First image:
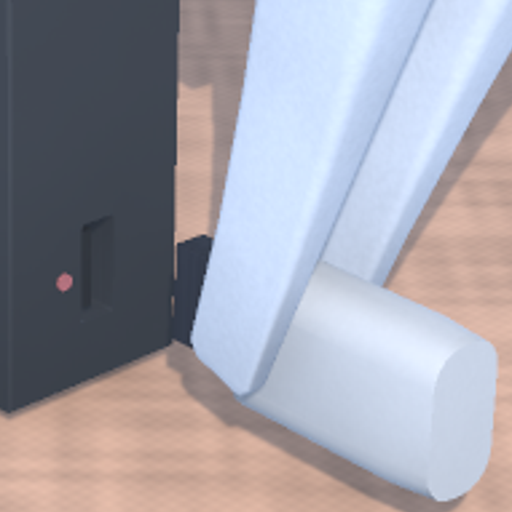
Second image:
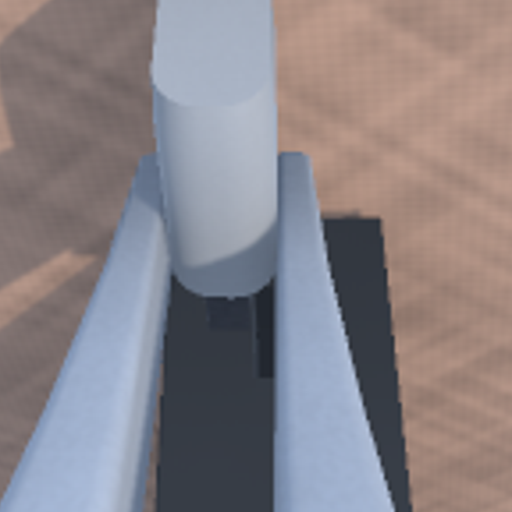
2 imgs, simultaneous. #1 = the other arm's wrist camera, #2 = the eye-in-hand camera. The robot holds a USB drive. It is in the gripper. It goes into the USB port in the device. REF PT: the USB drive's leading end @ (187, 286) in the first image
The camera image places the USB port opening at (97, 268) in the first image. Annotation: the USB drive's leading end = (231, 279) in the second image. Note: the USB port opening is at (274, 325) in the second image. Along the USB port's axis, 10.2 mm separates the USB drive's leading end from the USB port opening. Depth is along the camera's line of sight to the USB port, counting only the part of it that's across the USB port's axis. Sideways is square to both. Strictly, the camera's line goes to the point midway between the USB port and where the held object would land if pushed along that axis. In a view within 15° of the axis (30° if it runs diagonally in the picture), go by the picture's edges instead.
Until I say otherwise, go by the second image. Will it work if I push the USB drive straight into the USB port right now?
No. Move the USB drive 4 mm right. Then guide it straight in.
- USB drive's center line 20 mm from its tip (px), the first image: (315, 349)
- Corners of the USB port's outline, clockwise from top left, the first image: (81, 225), (114, 213), (112, 311), (81, 323)
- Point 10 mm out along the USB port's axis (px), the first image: (157, 298)
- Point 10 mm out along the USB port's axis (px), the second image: (272, 278)
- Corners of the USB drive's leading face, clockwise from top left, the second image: (212, 231), (252, 231), (251, 331), (207, 331)
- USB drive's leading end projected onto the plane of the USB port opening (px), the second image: (235, 327)
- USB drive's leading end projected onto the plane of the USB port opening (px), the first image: (125, 256)

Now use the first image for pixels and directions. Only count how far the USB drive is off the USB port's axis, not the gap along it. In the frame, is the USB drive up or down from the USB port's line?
It's up from the line in the frame.

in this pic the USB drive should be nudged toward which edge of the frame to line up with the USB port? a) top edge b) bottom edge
b
